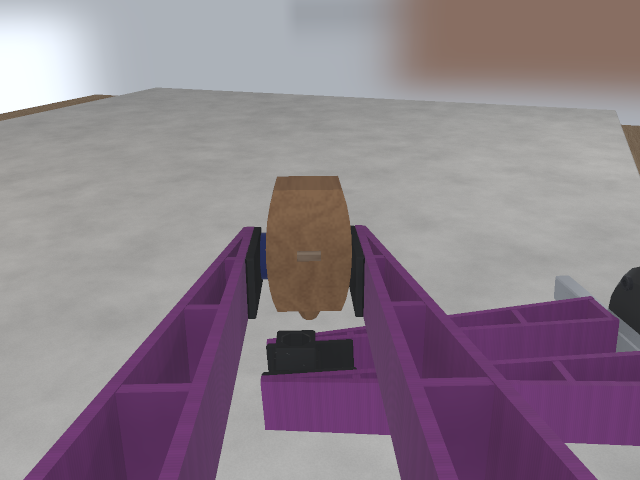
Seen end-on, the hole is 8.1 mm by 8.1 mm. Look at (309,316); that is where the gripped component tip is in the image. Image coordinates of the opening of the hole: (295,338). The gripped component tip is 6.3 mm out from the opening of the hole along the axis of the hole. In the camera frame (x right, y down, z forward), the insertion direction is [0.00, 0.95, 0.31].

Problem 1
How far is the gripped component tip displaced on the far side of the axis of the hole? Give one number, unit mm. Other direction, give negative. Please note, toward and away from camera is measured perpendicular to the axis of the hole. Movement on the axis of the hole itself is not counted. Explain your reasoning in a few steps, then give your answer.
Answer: Leading end at (309,316), hole at (295,338)
Gap along the axis ≈ 6.3 mm
Pushed straight in, it lands at (309,335)
Its miss has a component of 3.0 px farther from the camera
Scale that way ≈ 1.58 px/mm
Offset = 3.0 / 1.58 = 1.9 mm
=> 1.9

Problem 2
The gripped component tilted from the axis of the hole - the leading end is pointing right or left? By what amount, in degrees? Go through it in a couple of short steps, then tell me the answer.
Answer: Leading end at (309,316)
30 mm back along its center line: (308,220)
If it were straight, that would be at (308,220)
The difference has a component of 0.0 px left
At about 3.53 px/mm, that's 0.0 / 3.53 = 0.0 mm
Its tail end leans asin(0.0 / 30) = 0° that way
=> 0 degrees

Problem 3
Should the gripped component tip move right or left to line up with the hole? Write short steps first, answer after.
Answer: Leading end at (309,316), hole at (295,338)
Gap along the axis ≈ 6.3 mm
Pushed straight in, it lands at (309,335)
Its miss has a component of 13.7 px right
Scale that way ≈ 3.32 px/mm
Offset = 13.7 / 3.32 = 4.1 mm
=> Left

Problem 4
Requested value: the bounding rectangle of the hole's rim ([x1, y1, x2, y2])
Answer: [282, 332, 309, 345]

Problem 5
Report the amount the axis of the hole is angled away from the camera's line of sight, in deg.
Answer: 62 degrees

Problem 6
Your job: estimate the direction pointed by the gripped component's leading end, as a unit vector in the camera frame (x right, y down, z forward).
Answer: [0.00, 0.95, 0.31]
